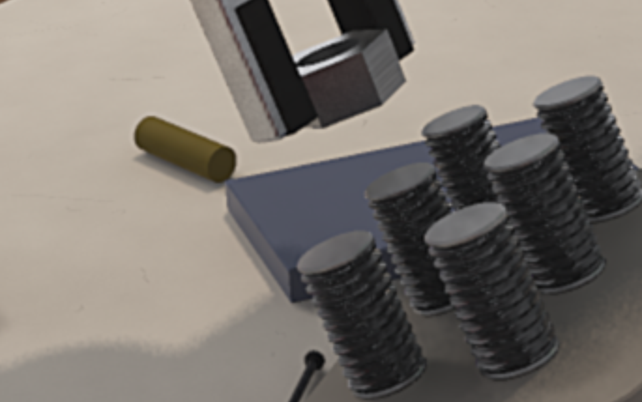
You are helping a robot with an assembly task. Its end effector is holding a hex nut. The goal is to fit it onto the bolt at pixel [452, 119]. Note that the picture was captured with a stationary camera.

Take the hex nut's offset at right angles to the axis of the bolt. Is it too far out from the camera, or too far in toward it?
Too far out from the camera, 21 mm.
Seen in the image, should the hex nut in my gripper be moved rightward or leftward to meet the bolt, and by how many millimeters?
Rightward, 21 mm
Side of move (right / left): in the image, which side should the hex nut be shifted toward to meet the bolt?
Right
